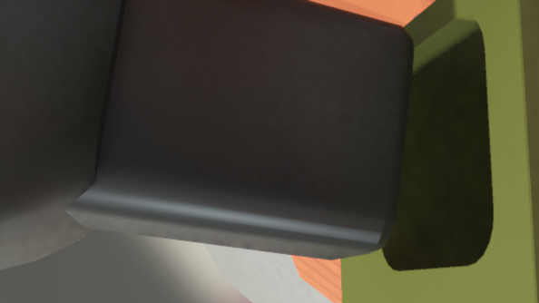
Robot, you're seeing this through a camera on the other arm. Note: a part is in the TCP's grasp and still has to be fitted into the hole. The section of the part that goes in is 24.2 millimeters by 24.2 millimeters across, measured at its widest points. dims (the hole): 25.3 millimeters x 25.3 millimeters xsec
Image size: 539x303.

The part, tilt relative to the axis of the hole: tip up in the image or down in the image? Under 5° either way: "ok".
down
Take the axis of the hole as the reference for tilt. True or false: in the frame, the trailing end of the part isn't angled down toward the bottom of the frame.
True
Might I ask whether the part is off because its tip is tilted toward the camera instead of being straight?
Yes
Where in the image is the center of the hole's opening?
(424, 155)
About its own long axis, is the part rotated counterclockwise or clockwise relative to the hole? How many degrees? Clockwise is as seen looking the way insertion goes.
clockwise, 1°
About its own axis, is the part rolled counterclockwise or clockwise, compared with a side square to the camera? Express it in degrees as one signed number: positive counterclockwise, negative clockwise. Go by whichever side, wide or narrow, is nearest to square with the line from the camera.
15
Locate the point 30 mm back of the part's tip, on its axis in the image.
(84, 98)
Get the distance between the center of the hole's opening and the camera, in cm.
7.1 cm
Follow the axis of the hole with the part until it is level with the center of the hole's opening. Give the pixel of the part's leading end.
(403, 156)
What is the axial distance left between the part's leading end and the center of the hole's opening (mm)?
4 mm
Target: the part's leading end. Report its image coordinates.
(370, 154)
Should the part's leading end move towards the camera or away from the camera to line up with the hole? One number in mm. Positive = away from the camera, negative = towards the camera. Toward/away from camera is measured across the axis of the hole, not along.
-5
